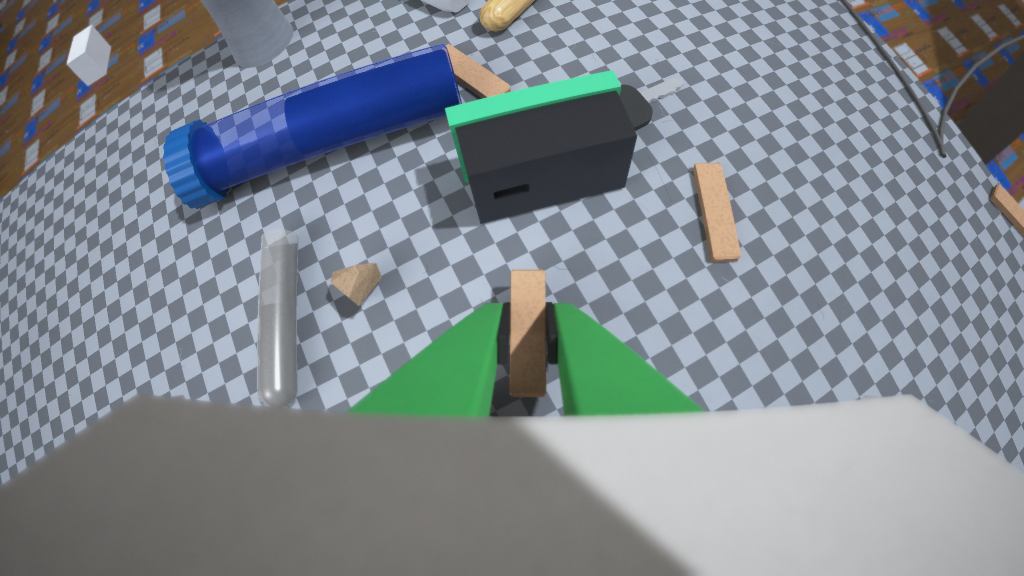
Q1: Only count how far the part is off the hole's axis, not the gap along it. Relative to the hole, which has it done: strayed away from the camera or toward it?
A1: away
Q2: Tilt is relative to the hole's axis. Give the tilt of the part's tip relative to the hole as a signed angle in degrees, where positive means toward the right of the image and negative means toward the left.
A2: +15°
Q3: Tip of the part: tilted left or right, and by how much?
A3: Right by 15°
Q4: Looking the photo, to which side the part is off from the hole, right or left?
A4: Left
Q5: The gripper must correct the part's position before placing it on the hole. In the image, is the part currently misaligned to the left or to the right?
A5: To the left
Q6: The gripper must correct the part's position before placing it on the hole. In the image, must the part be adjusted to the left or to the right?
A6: To the right
